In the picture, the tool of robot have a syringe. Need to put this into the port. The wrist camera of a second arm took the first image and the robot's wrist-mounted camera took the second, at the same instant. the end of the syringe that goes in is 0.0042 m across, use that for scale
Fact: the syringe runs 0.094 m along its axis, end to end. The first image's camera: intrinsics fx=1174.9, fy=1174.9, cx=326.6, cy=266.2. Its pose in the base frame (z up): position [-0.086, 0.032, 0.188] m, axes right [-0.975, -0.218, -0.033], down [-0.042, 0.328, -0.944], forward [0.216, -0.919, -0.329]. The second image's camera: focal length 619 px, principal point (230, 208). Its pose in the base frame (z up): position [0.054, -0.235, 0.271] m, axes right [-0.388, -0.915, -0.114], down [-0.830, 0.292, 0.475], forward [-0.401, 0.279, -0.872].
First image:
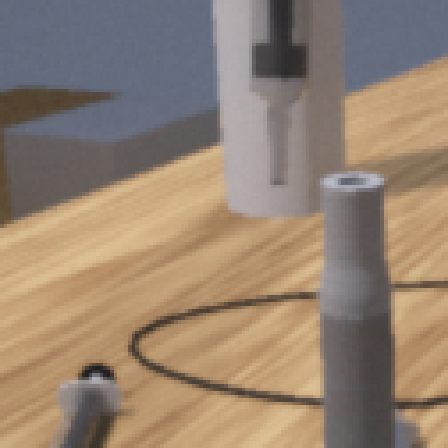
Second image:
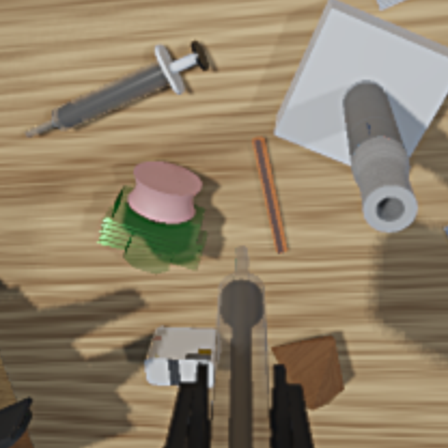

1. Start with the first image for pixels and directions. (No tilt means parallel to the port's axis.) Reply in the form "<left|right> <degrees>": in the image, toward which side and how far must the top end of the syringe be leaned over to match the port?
left 3
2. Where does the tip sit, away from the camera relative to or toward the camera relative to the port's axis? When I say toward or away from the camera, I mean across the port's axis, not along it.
toward
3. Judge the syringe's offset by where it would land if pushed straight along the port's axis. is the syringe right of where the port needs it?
no
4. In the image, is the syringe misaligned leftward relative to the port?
Yes
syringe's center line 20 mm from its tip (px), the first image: (279, 82)
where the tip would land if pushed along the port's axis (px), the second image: (245, 231)
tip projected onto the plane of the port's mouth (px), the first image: (280, 232)
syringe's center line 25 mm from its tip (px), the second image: (241, 306)
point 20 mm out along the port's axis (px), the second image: (399, 247)
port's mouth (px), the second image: (390, 209)
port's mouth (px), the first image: (352, 181)
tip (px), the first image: (278, 183)
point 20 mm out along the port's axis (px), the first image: (350, 95)
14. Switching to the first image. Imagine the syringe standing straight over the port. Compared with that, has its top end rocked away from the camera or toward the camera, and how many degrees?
Away from the camera, 4 degrees.
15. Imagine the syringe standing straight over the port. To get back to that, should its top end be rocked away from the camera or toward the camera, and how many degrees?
Toward the camera, 4 degrees.
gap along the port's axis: 10.3 mm
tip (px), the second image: (241, 250)
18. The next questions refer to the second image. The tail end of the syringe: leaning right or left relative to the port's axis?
right
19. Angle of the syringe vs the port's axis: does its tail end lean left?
no
